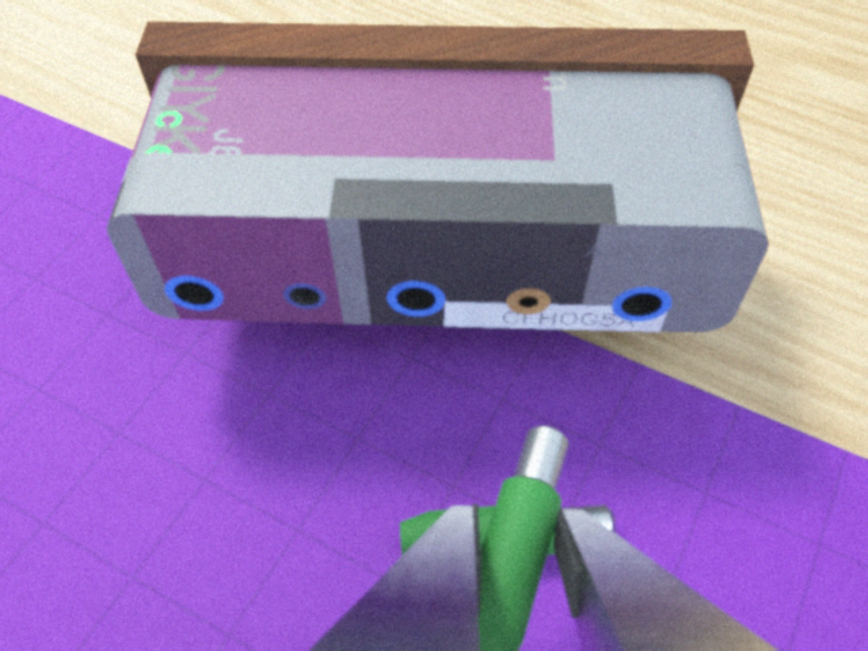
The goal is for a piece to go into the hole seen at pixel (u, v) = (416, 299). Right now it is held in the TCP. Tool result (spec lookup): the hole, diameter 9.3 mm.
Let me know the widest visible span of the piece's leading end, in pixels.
30

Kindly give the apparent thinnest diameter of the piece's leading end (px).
16

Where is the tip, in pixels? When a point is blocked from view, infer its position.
[549, 434]

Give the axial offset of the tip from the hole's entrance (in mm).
34

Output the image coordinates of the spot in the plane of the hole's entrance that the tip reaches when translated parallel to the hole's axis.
[543, 298]

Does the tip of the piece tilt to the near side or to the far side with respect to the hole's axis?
far side

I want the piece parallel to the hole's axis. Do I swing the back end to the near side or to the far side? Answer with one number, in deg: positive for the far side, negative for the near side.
4.0

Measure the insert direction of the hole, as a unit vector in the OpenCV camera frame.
[0.04, -0.82, 0.57]

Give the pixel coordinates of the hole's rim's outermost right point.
[436, 299]

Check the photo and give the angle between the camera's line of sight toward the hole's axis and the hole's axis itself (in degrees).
53.7

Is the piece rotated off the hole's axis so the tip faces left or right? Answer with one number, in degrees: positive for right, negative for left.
16.7

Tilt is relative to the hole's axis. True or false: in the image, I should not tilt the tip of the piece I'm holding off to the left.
False

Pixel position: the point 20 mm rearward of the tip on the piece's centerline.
[523, 521]
